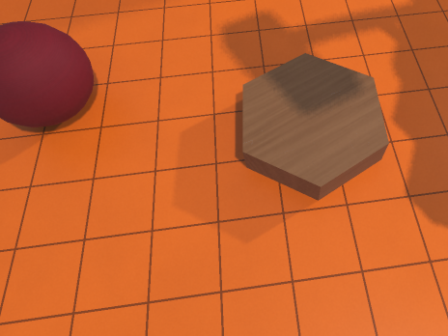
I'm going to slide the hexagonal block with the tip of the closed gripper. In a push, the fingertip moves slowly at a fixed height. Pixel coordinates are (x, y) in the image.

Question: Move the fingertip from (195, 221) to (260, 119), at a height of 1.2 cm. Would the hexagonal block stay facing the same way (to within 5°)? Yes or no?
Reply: No
